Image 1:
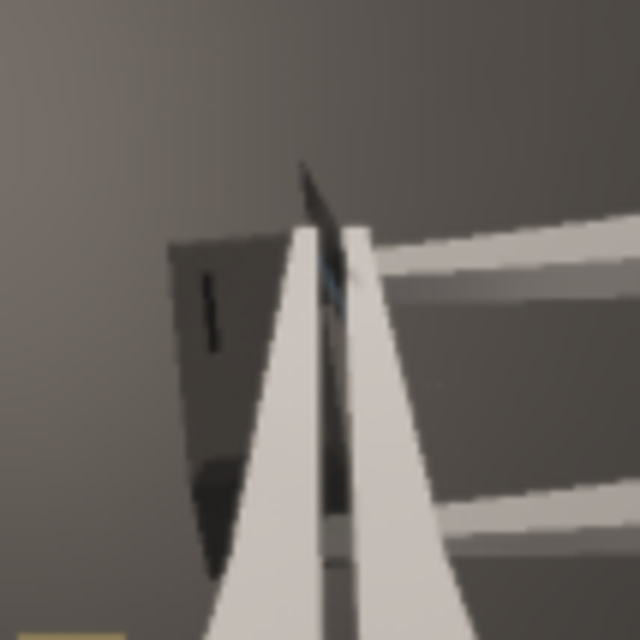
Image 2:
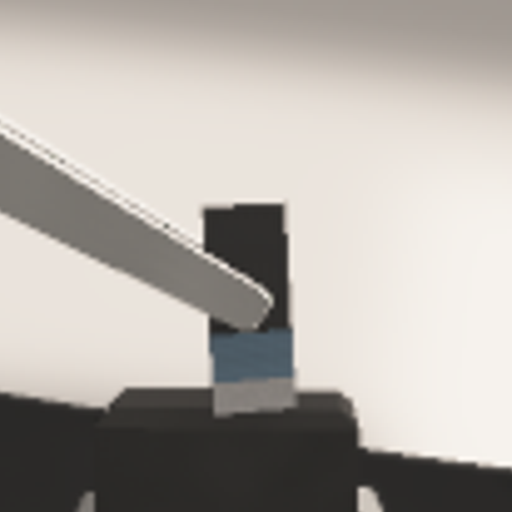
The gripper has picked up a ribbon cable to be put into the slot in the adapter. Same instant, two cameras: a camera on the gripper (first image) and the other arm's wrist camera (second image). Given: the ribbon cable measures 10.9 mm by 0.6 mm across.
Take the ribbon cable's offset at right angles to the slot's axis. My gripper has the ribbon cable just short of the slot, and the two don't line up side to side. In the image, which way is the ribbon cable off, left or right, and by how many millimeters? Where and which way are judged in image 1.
Right, 15.3 mm
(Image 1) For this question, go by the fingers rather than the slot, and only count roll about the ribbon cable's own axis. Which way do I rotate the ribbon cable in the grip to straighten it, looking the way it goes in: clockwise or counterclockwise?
clockwise
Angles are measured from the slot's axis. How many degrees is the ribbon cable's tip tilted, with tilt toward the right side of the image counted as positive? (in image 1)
3°
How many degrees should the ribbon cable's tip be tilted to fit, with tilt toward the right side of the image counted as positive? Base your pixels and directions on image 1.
-3°
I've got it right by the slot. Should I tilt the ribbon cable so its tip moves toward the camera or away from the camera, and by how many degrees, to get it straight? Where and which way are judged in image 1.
Tip toward the camera, 3°
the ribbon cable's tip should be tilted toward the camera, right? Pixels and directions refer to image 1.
yes
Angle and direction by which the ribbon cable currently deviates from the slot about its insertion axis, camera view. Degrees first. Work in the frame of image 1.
17° counterclockwise
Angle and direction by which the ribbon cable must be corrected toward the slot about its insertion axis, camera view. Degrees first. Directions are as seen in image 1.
17° clockwise
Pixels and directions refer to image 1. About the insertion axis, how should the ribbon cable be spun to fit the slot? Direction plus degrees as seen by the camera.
CW 17°
